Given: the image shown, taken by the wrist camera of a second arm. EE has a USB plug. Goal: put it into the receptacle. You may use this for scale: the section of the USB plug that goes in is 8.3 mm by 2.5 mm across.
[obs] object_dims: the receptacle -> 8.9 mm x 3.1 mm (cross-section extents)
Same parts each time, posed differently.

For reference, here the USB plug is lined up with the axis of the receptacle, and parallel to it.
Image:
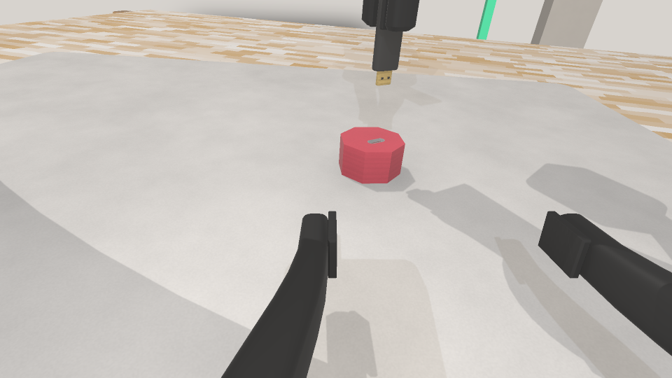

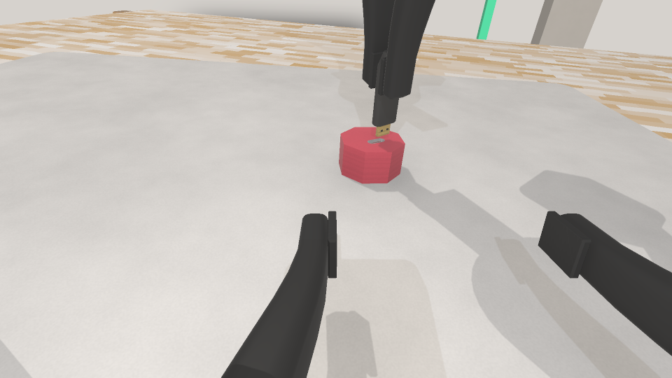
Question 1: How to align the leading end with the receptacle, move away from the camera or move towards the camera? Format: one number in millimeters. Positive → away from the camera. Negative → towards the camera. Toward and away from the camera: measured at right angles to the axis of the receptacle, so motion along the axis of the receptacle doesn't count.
-2
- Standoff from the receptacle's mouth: 3 mm

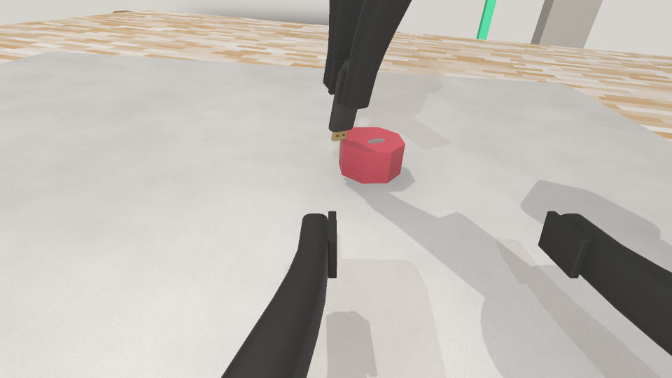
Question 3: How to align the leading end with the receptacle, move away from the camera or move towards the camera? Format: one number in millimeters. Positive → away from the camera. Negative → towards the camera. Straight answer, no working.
2
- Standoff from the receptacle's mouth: 0 mm

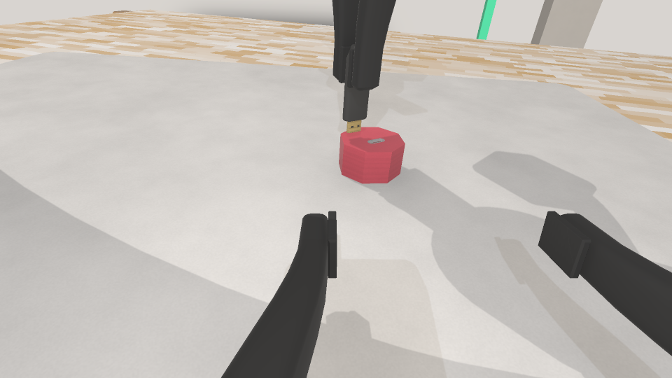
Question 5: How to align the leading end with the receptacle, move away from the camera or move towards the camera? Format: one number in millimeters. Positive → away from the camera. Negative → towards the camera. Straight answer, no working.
-1
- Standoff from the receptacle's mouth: 4 mm
